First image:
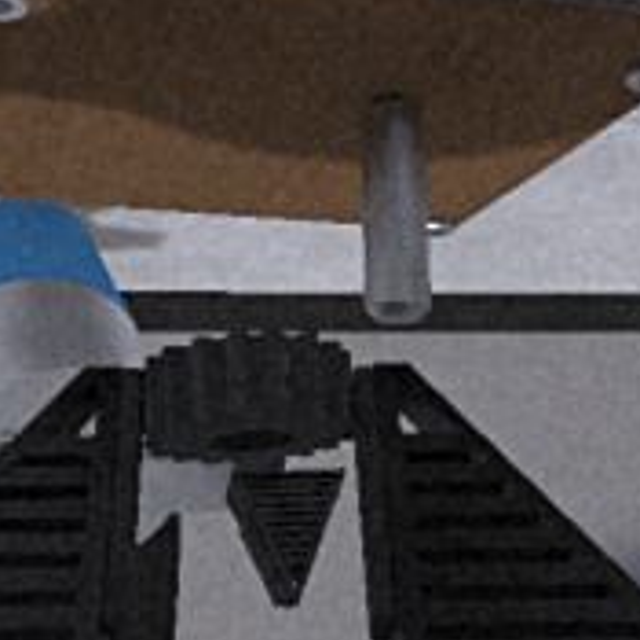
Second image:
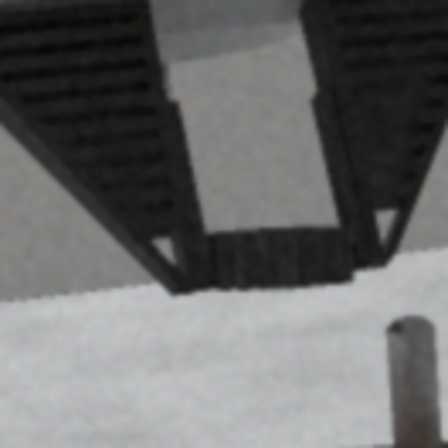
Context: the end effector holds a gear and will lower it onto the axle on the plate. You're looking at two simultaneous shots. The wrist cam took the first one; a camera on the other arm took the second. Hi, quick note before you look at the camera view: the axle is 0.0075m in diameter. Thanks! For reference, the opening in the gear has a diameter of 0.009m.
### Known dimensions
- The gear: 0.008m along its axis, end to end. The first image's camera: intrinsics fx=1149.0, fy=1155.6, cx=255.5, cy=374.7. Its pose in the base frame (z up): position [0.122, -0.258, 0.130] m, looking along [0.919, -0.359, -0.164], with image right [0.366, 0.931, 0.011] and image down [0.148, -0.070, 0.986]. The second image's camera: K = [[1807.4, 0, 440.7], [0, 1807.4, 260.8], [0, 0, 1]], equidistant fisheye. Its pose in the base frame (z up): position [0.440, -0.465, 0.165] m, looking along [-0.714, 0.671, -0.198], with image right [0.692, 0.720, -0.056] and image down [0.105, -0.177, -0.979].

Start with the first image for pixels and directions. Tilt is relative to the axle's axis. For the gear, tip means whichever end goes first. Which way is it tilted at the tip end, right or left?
left
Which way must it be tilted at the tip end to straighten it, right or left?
right
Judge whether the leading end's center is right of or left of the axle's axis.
left
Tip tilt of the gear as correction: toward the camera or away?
As correction, the tip should be tilted 7° toward the camera.
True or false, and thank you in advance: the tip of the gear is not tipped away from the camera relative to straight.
False
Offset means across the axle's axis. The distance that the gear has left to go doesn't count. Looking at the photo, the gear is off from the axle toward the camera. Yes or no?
Yes
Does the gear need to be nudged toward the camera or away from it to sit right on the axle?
Away from it
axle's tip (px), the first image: (398, 319)
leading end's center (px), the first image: (245, 363)
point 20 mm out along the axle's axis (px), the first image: (404, 499)
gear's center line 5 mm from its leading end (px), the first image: (249, 410)
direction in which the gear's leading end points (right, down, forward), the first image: [-0.07, -0.95, 0.29]
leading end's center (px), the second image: (281, 285)
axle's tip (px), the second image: (410, 319)
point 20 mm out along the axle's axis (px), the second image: (401, 186)
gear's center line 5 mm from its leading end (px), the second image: (279, 251)
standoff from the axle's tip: 6.1 mm
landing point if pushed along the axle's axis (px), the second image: (284, 325)
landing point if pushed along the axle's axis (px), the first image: (245, 306)
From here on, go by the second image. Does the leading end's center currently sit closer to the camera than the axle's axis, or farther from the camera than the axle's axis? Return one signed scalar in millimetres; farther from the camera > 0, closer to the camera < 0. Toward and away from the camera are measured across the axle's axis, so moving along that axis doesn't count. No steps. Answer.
+1.7
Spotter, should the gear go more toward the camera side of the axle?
Yes
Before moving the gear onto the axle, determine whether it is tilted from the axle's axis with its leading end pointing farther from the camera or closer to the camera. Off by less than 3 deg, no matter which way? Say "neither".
closer
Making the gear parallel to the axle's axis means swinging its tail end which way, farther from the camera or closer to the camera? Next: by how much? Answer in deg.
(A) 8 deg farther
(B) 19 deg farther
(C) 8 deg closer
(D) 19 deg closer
C
